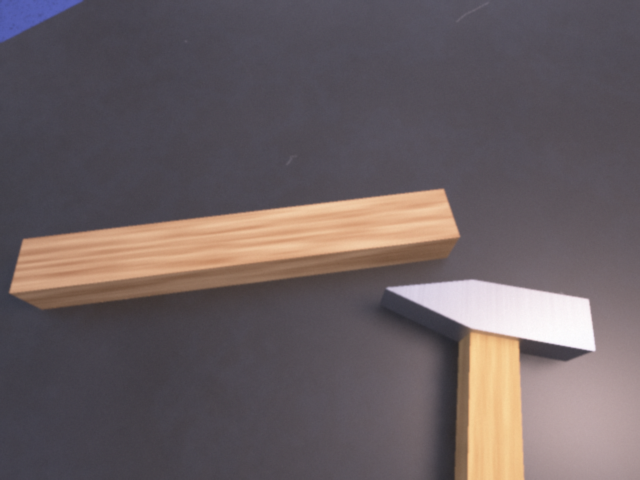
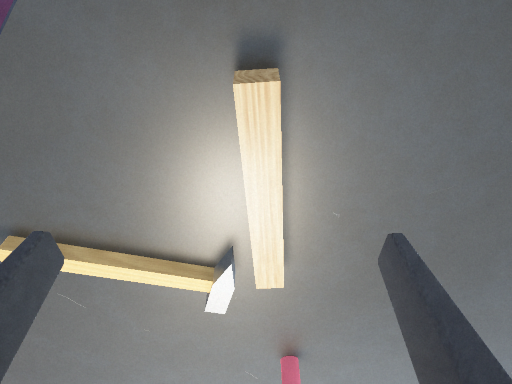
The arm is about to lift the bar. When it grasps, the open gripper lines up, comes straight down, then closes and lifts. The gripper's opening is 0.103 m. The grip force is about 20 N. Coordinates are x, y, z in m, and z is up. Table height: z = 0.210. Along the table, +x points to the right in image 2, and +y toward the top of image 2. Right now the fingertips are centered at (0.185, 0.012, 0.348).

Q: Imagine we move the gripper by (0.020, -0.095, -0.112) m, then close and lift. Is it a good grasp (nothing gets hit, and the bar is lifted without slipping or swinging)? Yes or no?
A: No

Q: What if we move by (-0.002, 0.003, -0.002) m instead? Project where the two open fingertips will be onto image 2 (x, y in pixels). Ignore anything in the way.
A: (50, 233) and (376, 235)
